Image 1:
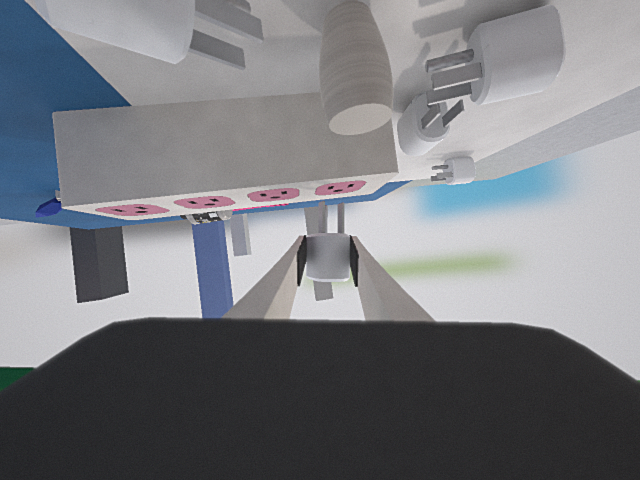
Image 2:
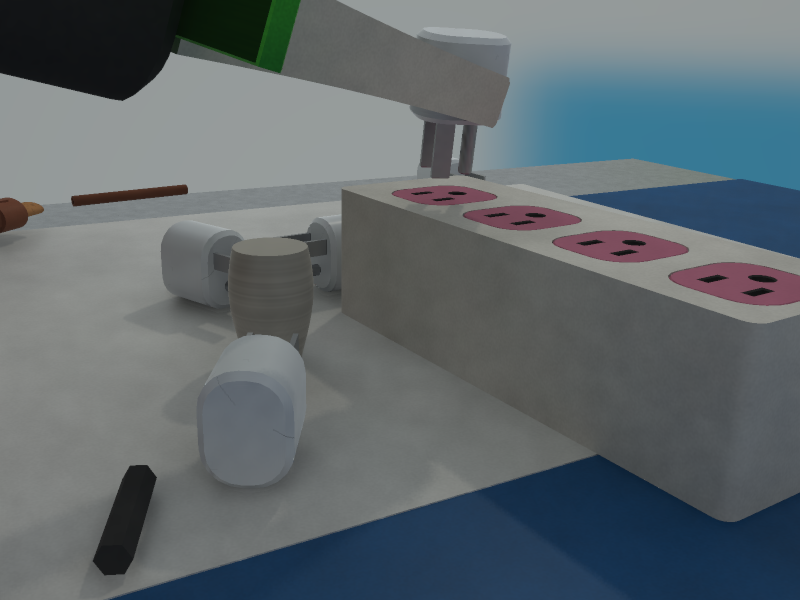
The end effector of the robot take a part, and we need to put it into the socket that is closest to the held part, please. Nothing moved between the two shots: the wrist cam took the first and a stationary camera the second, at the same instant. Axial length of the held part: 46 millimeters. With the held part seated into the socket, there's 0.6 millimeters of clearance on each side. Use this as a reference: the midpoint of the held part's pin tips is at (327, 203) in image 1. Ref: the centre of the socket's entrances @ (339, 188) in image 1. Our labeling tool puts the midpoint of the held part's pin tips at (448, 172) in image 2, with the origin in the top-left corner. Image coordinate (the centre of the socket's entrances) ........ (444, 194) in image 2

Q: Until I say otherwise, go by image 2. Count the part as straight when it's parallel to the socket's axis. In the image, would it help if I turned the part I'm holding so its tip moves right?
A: Yes
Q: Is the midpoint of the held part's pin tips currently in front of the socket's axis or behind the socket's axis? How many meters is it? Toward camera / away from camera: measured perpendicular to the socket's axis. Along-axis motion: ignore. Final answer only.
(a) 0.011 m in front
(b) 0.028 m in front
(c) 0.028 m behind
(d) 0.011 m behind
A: a
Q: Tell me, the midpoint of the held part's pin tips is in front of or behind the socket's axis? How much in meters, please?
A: in front, 0.011 m
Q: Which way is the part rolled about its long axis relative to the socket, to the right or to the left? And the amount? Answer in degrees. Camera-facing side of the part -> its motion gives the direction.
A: left, 18 deg
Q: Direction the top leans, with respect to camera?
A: Toward the camera.
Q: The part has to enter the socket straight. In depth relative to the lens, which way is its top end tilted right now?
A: Toward the lens
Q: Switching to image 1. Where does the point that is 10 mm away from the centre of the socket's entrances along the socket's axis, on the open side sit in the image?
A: (341, 204)
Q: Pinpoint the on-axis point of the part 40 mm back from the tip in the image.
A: (327, 268)
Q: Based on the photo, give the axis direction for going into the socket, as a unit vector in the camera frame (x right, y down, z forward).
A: [-0.13, -0.99, 0.03]
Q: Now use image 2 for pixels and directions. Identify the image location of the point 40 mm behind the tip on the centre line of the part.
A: (462, 53)
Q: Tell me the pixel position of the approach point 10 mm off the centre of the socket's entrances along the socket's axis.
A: (445, 166)
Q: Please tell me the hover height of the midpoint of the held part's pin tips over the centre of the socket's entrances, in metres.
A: 0.010 m
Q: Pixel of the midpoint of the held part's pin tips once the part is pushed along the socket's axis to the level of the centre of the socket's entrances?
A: (447, 201)
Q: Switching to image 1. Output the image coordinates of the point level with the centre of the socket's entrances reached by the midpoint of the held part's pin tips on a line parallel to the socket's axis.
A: (325, 188)
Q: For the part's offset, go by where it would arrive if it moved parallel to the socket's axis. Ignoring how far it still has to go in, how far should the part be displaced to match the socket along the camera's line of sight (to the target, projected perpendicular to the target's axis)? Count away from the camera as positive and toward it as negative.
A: +7 mm
